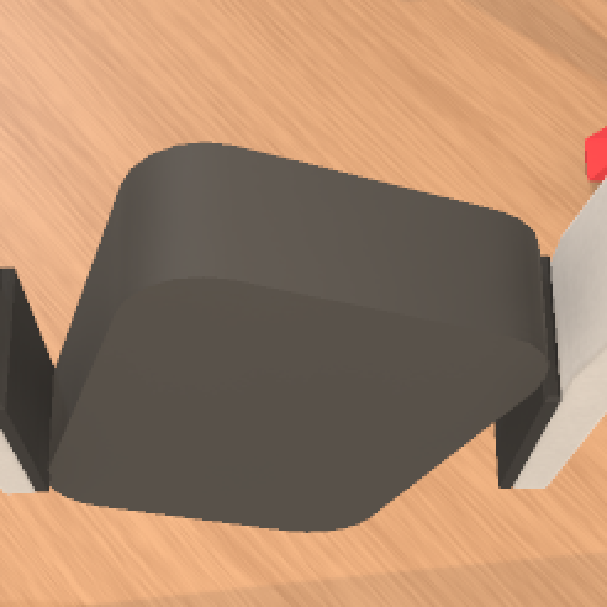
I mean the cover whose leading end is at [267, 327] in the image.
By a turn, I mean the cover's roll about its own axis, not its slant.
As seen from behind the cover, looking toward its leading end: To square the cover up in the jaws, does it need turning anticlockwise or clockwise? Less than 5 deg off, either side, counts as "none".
anticlockwise

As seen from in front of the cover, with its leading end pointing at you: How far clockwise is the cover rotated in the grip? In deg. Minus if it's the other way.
-21

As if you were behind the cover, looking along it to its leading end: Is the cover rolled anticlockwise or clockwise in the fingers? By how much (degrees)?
clockwise, 21 deg

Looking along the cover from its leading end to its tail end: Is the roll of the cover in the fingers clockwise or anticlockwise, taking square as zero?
anticlockwise
